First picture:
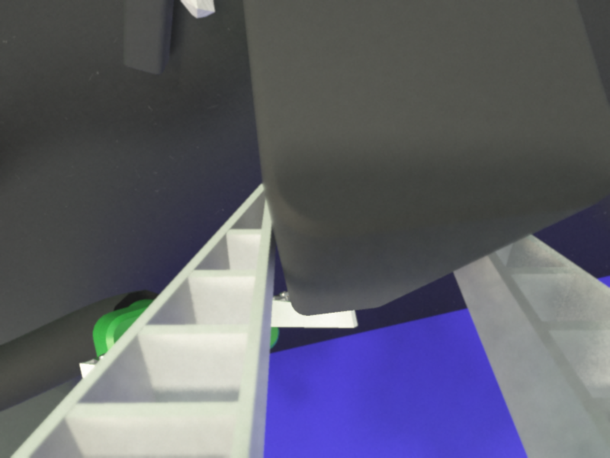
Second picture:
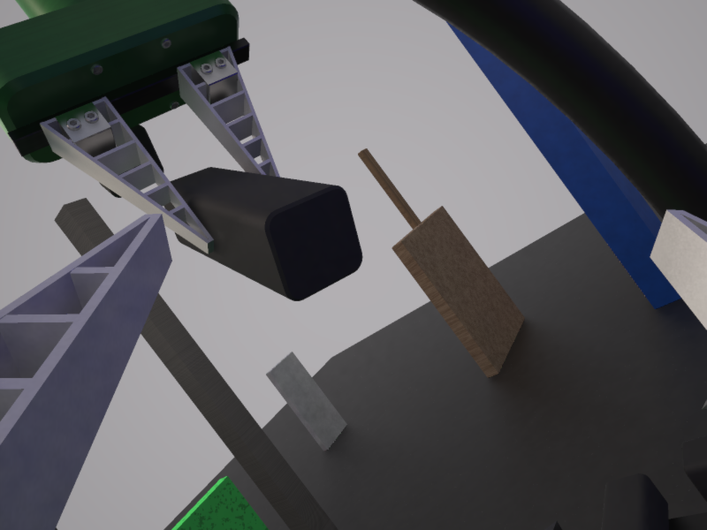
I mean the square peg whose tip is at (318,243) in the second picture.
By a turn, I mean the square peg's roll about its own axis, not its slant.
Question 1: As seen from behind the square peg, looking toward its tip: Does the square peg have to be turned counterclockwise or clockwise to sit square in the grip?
Clockwise

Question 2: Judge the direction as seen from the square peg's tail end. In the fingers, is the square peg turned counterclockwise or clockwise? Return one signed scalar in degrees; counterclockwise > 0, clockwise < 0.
6

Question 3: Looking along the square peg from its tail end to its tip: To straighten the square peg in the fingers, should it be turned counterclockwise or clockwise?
Clockwise
